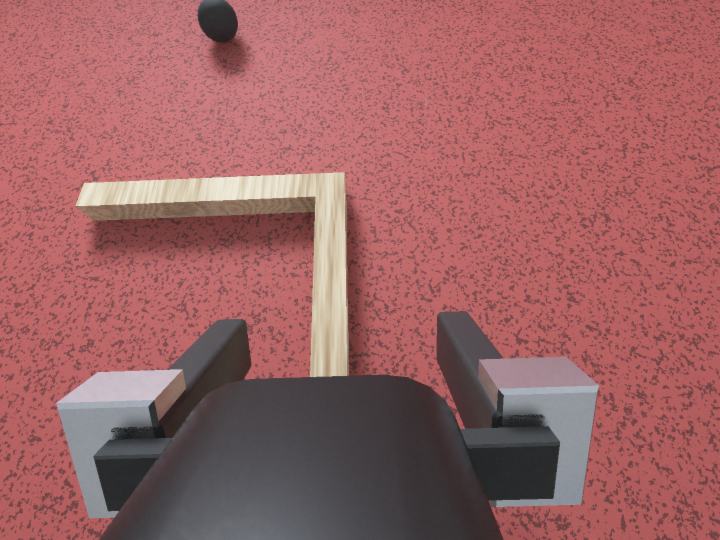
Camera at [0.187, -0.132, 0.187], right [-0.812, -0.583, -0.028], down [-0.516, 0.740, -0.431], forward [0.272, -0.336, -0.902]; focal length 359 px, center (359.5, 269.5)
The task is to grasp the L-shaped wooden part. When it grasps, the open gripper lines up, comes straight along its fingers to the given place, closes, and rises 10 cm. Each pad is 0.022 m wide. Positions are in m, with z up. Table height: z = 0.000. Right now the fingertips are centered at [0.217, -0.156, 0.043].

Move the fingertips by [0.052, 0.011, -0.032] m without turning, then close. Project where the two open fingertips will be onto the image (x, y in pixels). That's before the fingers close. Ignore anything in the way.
[180, 317] and [327, 312]

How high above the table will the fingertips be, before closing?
0.012 m

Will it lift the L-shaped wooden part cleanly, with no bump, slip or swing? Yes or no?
No
